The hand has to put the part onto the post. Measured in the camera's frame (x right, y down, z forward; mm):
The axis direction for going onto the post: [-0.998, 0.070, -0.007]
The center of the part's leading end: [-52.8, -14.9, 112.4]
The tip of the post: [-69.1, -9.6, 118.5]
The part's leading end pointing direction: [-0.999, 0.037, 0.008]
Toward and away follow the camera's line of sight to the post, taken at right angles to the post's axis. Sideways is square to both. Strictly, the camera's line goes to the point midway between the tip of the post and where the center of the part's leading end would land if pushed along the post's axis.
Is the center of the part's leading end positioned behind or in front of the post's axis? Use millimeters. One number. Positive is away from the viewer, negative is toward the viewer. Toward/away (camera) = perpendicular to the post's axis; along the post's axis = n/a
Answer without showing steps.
-5.6

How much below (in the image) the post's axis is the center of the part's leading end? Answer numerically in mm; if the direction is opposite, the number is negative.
-5.0

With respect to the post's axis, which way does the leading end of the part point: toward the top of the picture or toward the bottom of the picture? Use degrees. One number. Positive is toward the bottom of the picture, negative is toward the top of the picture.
-2

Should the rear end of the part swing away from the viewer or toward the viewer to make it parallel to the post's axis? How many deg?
Away, 1 degree
